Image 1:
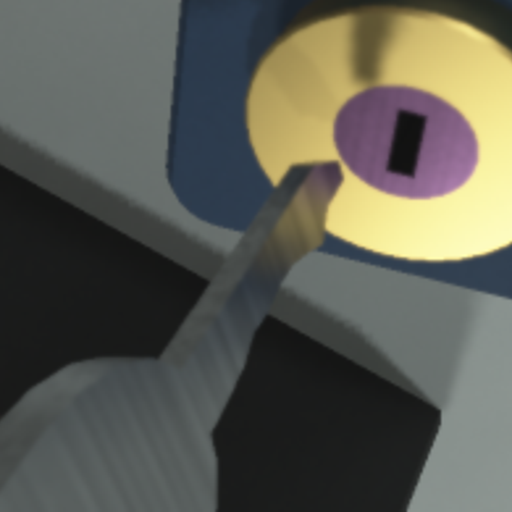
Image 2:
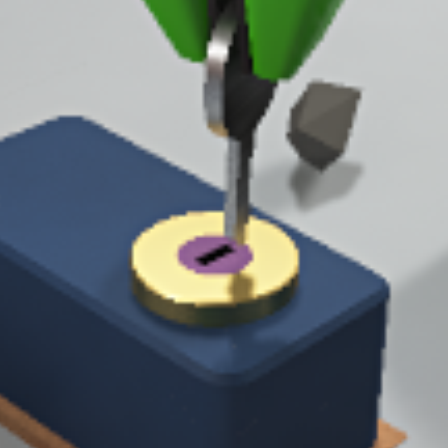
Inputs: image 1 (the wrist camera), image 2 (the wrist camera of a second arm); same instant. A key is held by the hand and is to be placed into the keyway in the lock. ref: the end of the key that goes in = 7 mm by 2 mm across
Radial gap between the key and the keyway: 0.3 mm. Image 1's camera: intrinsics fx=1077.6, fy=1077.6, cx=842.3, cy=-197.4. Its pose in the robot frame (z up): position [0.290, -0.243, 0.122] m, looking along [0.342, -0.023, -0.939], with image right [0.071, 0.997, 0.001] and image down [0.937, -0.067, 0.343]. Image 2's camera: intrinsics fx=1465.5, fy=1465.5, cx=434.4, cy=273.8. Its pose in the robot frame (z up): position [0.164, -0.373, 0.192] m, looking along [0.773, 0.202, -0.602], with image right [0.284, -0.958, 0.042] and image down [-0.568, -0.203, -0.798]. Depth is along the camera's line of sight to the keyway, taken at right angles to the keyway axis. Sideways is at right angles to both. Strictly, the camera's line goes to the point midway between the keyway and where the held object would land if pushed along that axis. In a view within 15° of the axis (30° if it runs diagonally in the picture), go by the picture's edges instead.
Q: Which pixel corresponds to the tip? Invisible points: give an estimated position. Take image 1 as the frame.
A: [330, 169]
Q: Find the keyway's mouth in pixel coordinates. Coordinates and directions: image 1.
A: [406, 143]
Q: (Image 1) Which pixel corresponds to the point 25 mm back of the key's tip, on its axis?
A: [148, 458]
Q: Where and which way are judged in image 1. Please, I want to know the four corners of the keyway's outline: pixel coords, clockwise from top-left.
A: [398, 107], [427, 115], [414, 178], [385, 170]
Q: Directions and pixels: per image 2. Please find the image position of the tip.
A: [237, 243]
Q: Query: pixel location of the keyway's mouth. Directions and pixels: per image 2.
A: [215, 255]
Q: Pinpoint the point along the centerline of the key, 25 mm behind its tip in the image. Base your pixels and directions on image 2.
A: [243, 109]
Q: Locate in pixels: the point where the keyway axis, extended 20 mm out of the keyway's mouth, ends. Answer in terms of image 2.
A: [215, 152]
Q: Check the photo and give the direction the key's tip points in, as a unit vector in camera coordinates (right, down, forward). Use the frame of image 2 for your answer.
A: [-0.11, 0.84, 0.54]
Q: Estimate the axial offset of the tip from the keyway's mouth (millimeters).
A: 4.3 mm
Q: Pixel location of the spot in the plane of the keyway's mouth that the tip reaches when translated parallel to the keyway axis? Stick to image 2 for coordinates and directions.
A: [237, 264]
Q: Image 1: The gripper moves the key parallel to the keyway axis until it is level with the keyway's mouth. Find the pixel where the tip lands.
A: [352, 134]
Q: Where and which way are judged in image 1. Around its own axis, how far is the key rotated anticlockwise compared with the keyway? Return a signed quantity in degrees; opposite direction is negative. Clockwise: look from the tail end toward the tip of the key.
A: 20
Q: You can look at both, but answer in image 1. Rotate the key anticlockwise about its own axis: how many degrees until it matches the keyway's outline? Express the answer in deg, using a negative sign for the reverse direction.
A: -20
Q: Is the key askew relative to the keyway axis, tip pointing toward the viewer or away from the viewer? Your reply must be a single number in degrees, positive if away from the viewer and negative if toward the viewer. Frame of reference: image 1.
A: -2
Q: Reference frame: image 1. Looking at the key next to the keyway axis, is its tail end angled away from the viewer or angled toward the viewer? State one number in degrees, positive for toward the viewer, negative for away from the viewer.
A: -2
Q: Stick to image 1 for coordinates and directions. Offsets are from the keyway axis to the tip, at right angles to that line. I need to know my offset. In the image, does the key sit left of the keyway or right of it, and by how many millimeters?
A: Left of it, 4.4 mm
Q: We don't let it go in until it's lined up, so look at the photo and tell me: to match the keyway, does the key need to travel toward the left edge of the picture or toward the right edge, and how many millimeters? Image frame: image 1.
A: Toward the right edge, 4.4 mm
